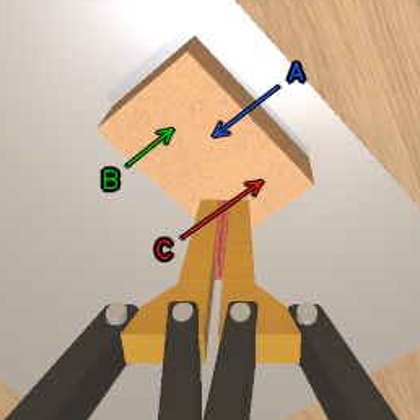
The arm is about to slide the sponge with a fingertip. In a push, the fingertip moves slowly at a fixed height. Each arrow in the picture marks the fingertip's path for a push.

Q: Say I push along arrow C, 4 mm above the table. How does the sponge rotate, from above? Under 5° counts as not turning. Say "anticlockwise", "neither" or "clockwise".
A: anticlockwise
